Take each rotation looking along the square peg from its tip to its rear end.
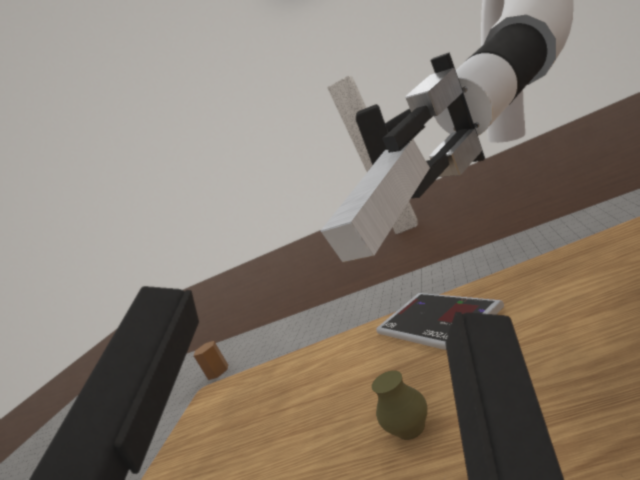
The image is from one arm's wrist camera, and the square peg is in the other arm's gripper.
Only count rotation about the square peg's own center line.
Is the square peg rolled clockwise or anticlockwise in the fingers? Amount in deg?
Anticlockwise, 8°
